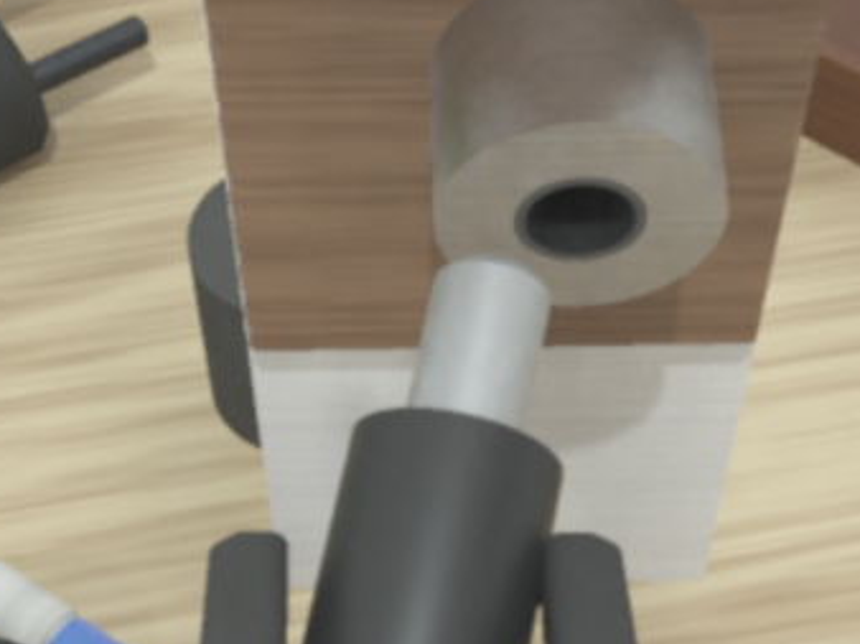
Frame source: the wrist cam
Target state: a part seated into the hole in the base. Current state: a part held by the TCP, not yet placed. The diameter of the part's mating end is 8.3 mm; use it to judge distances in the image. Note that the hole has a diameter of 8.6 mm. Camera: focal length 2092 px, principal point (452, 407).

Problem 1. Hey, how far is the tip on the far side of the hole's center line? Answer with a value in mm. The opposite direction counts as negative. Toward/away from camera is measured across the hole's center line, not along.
-7.0
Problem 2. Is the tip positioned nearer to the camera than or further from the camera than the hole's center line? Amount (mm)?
nearer, 7.0 mm
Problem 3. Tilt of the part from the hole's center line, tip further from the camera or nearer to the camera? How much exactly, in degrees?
nearer, 8.5°
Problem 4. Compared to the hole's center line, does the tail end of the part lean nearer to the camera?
no
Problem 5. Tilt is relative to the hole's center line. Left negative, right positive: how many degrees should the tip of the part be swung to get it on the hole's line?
-13.1°
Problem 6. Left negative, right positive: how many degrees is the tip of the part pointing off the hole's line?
13.1°
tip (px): (496, 274)
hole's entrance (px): (580, 219)
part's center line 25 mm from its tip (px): (424, 606)
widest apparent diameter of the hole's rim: 113 px
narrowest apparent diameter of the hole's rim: 70 px
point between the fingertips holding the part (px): (415, 561)
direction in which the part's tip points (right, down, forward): [0.20, -0.90, 0.40]
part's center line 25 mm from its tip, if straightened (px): (509, 588)
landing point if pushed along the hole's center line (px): (491, 165)
